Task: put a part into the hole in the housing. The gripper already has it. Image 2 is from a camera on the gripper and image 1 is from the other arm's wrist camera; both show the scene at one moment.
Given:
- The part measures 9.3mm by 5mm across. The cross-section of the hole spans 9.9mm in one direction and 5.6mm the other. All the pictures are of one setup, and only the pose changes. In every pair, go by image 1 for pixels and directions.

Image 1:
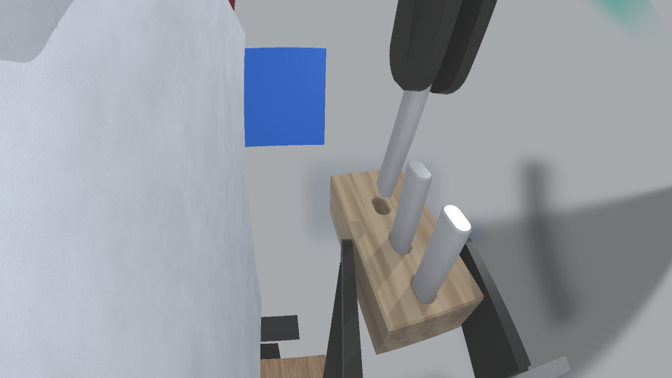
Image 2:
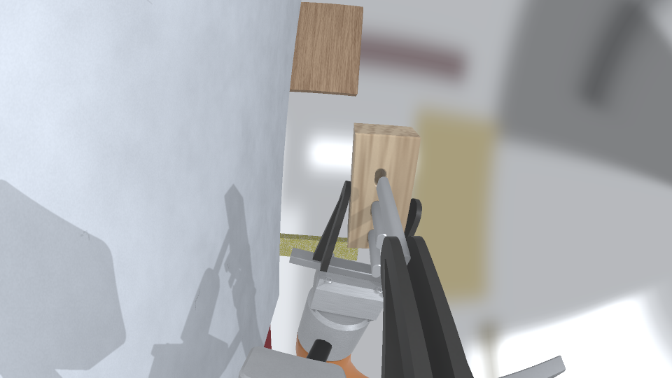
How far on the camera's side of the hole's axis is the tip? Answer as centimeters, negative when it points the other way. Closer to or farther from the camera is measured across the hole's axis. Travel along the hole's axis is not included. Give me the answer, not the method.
-0.03

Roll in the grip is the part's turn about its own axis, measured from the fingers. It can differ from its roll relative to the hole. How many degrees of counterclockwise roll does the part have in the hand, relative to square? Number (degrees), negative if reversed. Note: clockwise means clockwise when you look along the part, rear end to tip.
-7.7
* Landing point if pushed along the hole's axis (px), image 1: (381, 204)

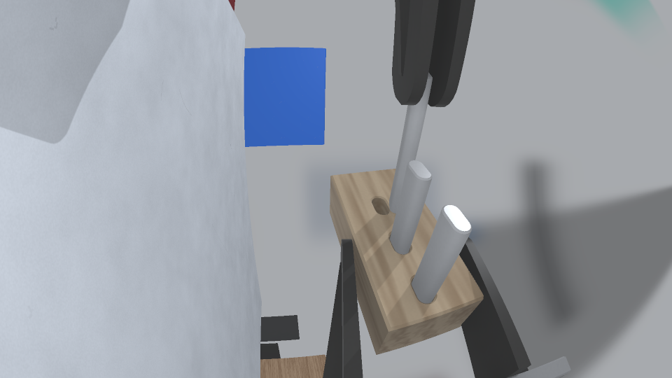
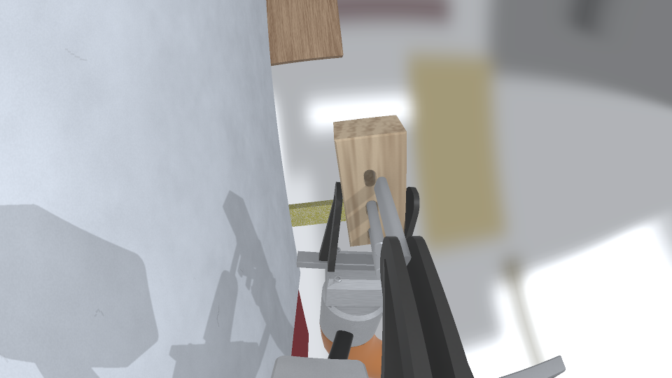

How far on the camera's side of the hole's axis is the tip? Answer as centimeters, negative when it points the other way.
+0.02

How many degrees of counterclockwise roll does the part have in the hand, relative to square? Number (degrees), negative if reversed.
-10.8
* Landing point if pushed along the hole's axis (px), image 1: (395, 208)

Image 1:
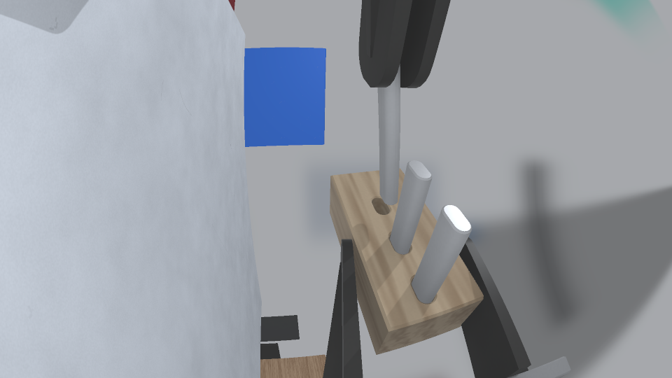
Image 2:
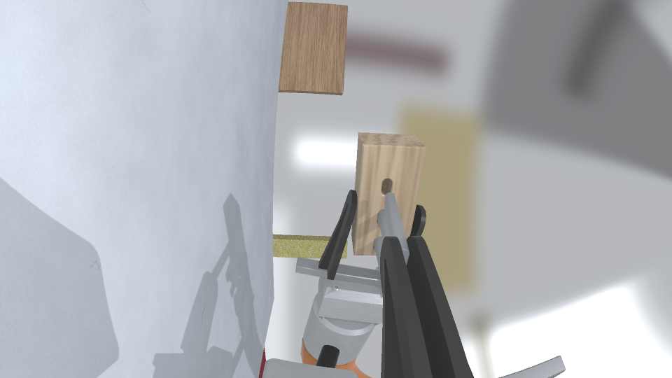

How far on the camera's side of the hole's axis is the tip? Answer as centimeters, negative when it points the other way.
+0.31

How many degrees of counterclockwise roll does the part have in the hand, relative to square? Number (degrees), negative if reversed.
-2.0
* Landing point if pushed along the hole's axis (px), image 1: (385, 211)

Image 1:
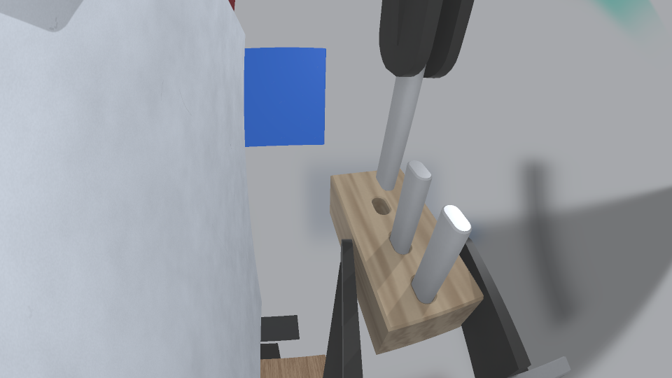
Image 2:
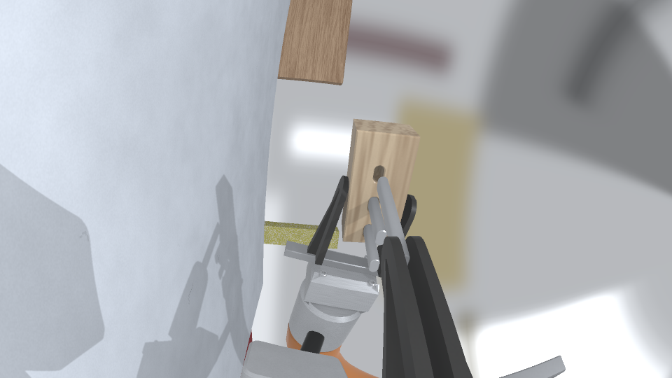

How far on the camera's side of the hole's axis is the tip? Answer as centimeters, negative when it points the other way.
-0.02

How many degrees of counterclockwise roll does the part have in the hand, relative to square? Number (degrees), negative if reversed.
0.0
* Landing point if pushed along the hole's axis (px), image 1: (380, 204)
